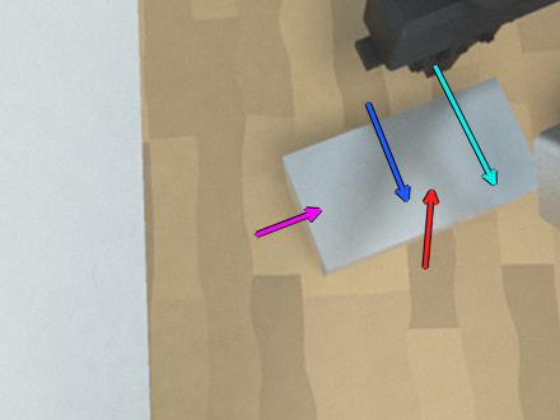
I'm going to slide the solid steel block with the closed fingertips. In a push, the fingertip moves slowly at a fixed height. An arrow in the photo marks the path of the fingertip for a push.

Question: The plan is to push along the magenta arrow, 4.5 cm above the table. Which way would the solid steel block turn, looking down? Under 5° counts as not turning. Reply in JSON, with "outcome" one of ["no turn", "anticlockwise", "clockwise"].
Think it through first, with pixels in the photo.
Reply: The push goes from (257, 234) to (318, 211).
In the photo, it goes mostly right.
The center of mass is at (402, 184). Projected to the push's height, it's at (407, 178).
The push's line passes through the center of mass.
Pushing right, through the center of mass, slides it with almost no turn.
Answer: {"outcome": "no turn"}
